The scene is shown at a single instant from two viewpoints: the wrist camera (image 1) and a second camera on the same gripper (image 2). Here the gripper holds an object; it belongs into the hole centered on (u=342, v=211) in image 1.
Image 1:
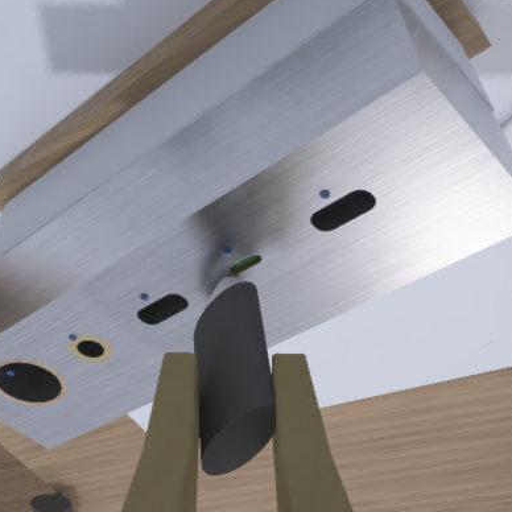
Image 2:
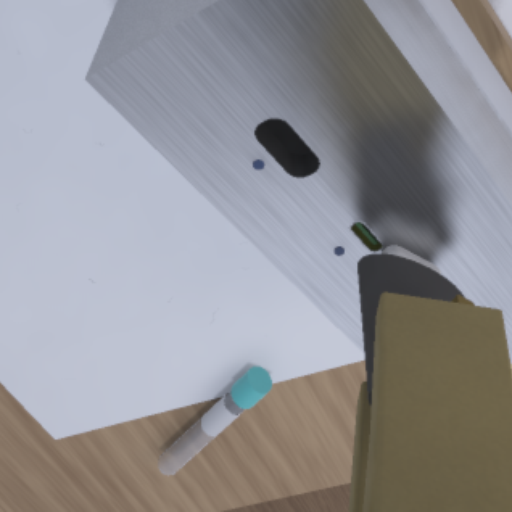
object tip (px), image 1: (222, 295)
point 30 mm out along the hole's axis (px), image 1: (361, 339)
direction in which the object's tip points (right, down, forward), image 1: [-0.04, -0.56, 0.83]
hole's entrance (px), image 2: (287, 148)
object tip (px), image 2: (409, 265)
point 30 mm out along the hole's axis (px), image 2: (282, 294)
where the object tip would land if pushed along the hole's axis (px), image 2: (409, 259)
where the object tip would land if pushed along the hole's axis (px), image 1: (222, 290)
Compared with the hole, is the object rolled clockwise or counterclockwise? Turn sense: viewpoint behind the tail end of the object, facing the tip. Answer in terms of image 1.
counterclockwise
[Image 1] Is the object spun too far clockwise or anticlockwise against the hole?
anticlockwise
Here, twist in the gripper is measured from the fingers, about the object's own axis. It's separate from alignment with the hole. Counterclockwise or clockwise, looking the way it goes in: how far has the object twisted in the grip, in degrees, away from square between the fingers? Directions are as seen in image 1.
clockwise, 27 degrees
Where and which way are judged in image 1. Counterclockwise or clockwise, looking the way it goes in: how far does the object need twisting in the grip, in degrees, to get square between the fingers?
counterclockwise, 27 degrees
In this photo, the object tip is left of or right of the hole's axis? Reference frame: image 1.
left
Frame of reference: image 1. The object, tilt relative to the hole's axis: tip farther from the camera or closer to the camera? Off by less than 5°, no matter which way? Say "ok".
ok
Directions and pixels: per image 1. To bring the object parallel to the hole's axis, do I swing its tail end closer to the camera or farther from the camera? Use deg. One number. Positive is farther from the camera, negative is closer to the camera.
0
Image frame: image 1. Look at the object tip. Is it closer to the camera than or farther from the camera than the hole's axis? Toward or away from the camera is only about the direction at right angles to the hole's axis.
farther
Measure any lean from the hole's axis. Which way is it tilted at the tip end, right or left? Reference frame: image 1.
left
